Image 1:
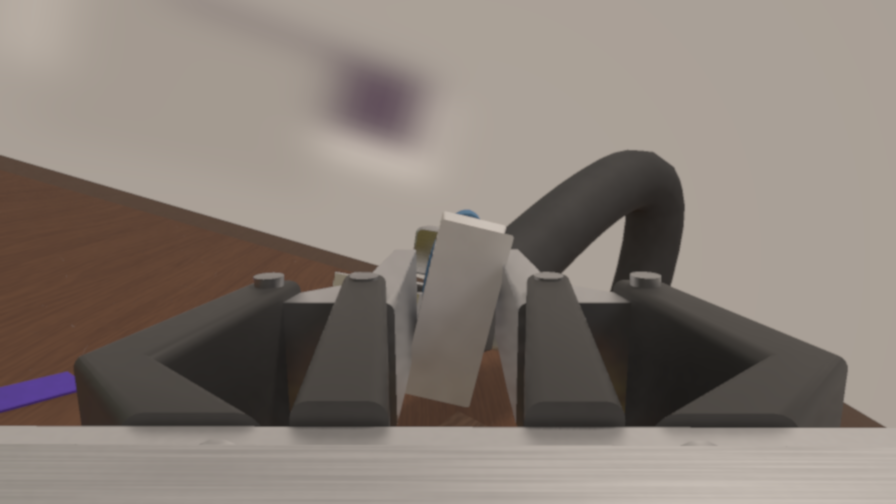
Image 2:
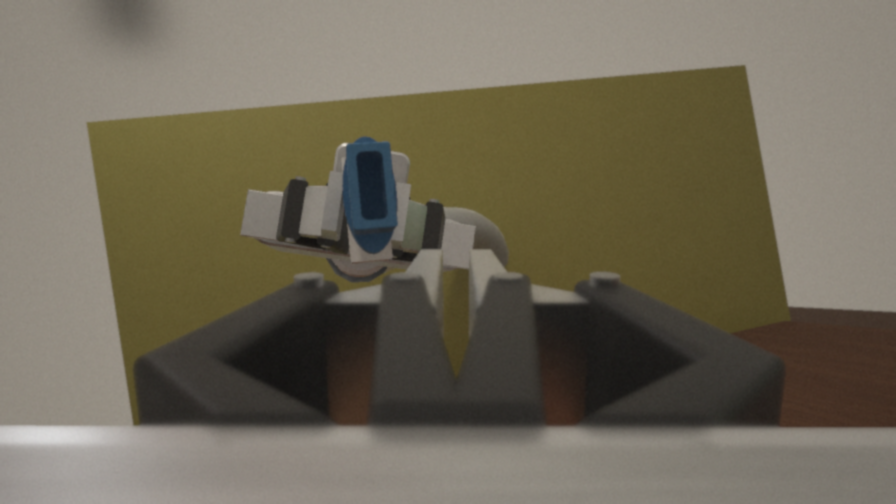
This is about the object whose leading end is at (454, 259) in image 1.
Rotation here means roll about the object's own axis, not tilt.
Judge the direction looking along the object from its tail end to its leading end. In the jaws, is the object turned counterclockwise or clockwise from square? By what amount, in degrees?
13.7° clockwise

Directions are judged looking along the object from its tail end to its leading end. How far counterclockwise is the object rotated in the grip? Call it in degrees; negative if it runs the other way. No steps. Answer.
-13.7

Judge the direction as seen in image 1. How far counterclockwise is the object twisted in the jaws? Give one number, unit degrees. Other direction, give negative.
-13.7

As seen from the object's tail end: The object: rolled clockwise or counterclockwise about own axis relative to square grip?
Clockwise

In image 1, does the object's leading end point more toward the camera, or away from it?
Away

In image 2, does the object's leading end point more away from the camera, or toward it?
Toward
